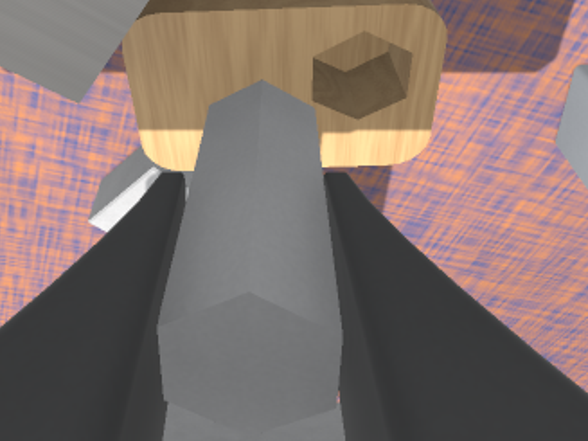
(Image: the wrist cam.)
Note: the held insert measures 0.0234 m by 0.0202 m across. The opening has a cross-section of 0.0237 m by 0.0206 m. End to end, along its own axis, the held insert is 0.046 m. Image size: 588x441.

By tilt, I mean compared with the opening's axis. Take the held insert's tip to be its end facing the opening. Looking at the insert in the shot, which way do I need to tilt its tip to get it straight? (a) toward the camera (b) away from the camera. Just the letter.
a

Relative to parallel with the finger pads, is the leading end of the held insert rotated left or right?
Right

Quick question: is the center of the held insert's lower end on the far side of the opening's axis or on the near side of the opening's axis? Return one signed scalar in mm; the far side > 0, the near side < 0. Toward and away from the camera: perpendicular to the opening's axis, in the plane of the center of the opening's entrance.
+0.4

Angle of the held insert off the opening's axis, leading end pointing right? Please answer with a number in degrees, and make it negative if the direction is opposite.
+1

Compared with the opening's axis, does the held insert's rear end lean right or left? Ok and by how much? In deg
Left, 1°

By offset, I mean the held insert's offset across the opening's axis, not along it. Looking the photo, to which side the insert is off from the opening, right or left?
Left

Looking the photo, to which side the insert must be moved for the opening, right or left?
Right

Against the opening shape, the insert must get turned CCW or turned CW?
CCW

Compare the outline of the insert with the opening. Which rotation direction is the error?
Clockwise
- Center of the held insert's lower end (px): (261, 132)
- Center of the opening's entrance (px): (360, 77)
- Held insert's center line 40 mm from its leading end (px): (251, 323)
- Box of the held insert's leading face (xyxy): [209, 82, 314, 178]

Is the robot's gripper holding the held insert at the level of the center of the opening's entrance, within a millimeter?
No
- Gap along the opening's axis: 12.0 mm
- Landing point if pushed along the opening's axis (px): (260, 92)
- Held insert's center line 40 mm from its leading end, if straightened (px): (265, 356)
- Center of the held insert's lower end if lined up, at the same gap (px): (372, 116)
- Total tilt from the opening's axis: 10°
